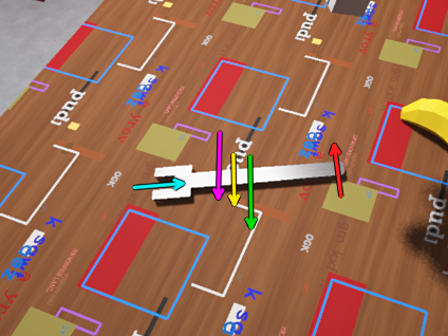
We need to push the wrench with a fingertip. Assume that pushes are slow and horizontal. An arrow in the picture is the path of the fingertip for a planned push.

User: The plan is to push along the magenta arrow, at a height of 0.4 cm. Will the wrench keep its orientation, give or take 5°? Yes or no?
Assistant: No
